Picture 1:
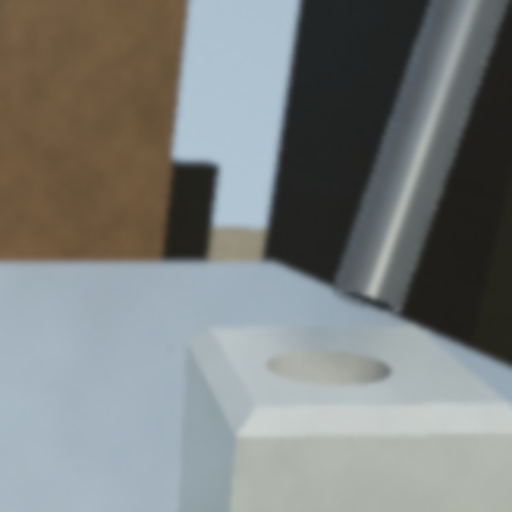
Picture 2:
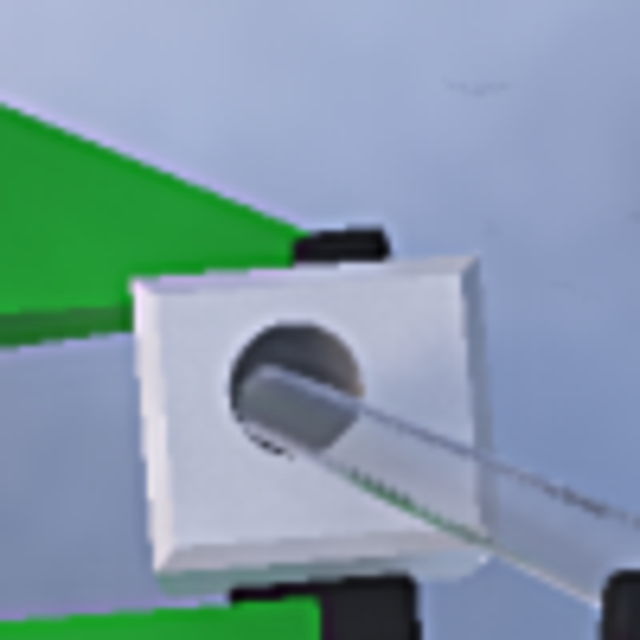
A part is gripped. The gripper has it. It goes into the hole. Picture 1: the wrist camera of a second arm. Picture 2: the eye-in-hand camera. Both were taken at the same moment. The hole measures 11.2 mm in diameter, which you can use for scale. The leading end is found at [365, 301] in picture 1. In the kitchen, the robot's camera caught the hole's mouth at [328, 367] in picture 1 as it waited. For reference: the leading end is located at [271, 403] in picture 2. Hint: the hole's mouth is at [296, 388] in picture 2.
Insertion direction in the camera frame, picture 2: [-0.04, 0.00, 1.00]
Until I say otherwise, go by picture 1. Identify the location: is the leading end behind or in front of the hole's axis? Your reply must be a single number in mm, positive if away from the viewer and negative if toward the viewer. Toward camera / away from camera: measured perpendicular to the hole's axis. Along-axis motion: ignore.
-2
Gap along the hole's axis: 6 mm
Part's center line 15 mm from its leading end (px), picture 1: [425, 127]
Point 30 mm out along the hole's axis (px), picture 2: [305, 324]
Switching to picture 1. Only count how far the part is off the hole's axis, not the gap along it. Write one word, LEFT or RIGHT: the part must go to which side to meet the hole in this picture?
LEFT
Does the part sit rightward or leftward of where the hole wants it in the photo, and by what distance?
Rightward, 3 mm
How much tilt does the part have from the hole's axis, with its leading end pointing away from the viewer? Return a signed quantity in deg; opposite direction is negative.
-24
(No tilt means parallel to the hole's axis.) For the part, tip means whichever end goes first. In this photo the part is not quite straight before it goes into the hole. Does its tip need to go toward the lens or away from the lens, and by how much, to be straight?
Away from the lens, 24°
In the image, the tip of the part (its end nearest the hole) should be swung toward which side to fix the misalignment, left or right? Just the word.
right
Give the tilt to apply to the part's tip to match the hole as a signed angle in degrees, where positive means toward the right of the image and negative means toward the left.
+13°
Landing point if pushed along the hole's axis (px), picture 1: [356, 374]
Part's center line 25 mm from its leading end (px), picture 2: [394, 460]
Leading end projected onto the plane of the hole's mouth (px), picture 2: [270, 414]
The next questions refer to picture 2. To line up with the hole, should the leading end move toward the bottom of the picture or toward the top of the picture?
Up
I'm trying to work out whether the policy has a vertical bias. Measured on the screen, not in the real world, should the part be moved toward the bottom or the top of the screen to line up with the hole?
Top
